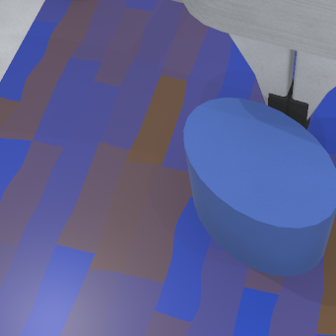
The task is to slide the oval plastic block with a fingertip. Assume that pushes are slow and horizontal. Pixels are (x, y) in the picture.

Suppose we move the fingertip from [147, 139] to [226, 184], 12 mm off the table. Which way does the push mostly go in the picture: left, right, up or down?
right

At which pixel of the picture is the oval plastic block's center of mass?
[258, 189]

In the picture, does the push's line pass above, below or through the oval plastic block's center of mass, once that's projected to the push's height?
Through it

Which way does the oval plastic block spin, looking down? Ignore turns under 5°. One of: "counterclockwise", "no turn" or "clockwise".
no turn
